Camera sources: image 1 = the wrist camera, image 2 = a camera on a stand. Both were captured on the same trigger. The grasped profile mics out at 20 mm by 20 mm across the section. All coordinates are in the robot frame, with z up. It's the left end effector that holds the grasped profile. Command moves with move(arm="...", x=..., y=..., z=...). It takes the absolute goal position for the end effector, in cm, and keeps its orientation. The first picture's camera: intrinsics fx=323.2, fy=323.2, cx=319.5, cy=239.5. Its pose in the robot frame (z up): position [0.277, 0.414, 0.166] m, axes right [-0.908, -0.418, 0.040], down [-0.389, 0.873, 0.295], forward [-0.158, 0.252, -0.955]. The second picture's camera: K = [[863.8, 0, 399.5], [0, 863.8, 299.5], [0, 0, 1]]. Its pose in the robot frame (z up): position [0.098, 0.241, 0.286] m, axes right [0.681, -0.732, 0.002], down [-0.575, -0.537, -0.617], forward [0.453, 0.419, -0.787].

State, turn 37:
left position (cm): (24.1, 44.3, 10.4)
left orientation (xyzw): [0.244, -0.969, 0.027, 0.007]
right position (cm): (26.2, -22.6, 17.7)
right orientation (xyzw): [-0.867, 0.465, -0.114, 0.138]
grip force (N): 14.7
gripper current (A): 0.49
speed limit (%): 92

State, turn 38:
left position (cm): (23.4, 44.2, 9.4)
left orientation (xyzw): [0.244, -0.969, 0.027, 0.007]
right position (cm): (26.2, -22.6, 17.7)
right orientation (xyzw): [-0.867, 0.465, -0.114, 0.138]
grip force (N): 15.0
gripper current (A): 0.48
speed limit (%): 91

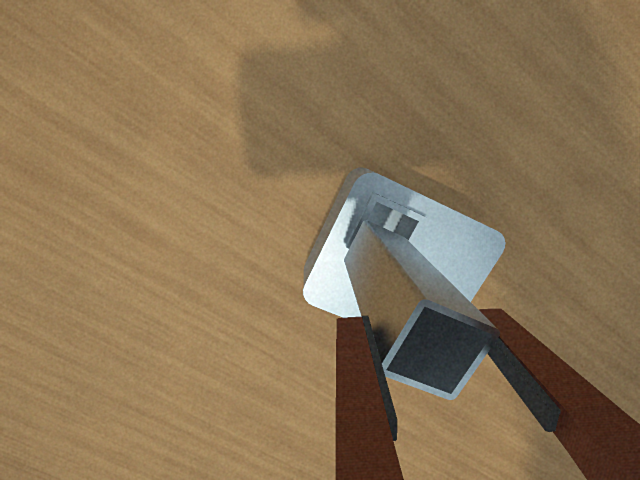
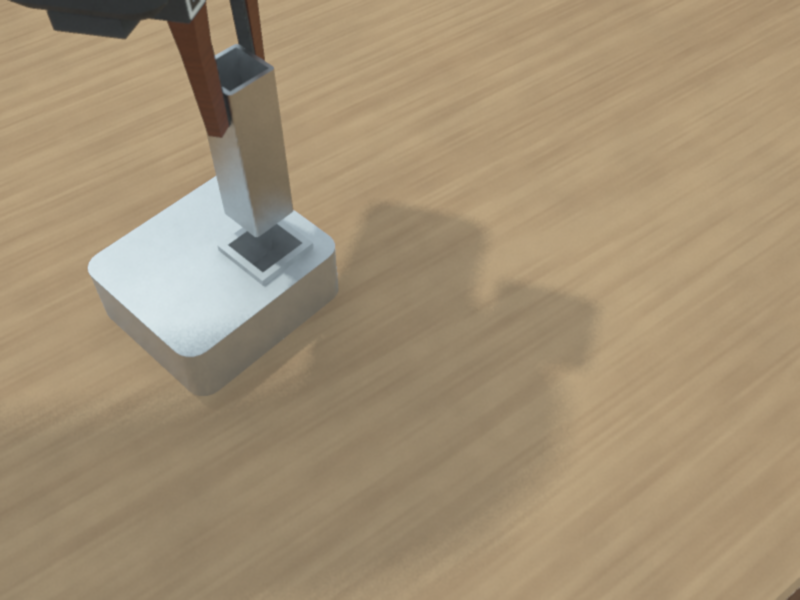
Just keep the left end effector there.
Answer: move(arm="left", x=23.4, y=44.2, z=9.4)
